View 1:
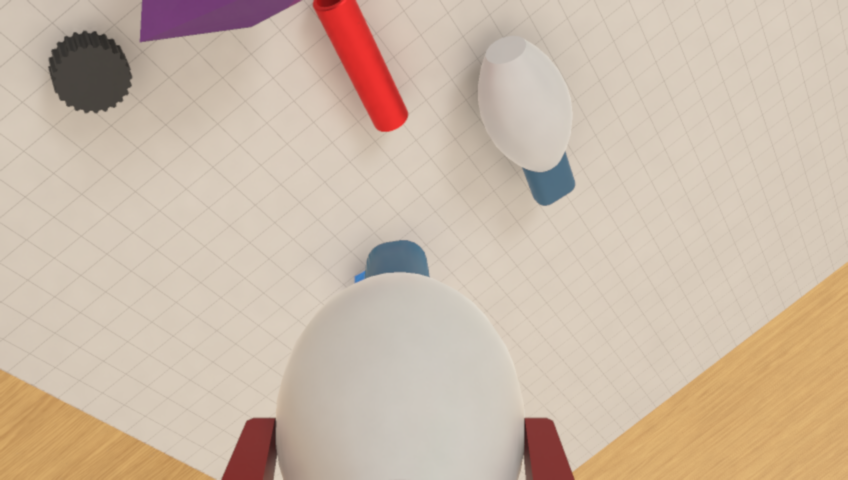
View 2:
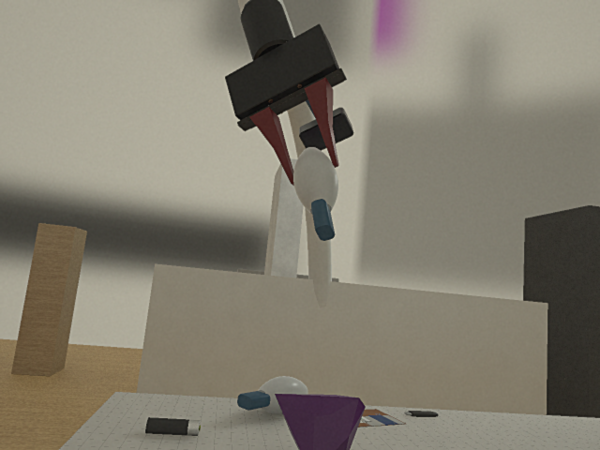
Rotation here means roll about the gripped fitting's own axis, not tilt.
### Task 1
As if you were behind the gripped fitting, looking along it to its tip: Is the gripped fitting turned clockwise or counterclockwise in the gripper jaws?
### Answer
counterclockwise

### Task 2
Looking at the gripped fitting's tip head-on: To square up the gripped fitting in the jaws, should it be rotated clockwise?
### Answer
no

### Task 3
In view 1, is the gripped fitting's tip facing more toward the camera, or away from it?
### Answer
away

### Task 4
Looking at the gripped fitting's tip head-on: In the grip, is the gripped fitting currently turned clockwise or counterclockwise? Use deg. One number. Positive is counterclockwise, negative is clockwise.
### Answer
-8
